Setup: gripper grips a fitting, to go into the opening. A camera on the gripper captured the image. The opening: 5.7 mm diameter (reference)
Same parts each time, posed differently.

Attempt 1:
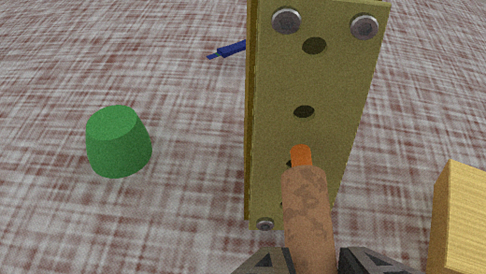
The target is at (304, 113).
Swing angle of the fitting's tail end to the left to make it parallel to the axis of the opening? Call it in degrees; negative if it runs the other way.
-1
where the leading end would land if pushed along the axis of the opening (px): (298, 140)

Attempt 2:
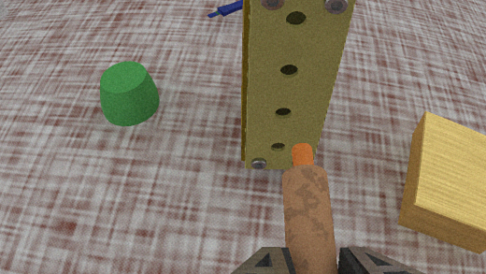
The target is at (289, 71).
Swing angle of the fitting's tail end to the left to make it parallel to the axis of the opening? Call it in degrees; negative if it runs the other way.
0
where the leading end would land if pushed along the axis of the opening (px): (293, 73)

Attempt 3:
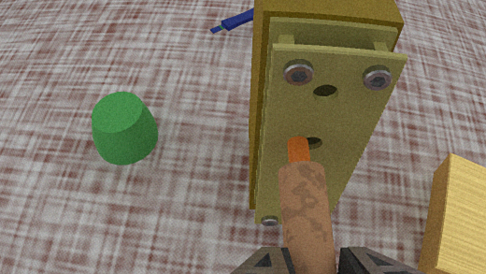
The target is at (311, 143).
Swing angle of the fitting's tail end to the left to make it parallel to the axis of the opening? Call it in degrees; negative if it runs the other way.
+2
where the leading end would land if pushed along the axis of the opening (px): (297, 140)

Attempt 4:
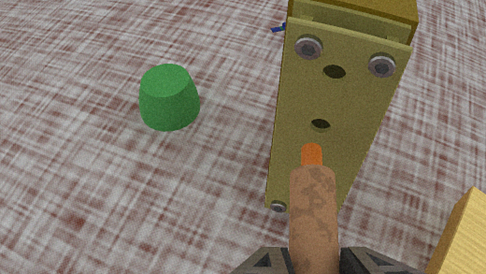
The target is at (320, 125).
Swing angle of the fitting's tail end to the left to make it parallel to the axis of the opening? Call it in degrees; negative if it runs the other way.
+11
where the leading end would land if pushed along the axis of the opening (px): (315, 126)

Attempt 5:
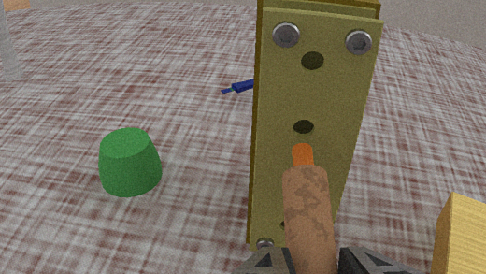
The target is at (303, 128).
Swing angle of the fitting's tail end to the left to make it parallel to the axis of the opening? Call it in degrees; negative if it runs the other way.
+1
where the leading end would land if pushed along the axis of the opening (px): (301, 139)

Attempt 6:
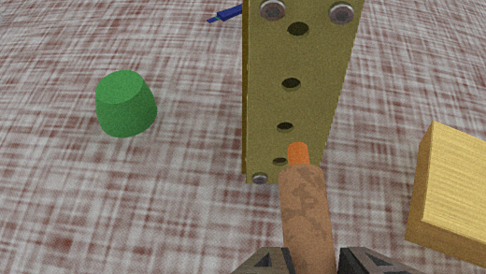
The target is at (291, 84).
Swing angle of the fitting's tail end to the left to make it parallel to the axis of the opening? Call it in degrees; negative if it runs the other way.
+2
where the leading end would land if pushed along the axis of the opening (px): (291, 91)

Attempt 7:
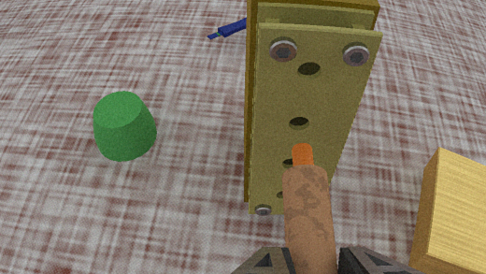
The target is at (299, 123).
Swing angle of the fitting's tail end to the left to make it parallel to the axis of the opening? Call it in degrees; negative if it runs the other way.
0
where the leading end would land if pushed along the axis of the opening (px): (299, 123)
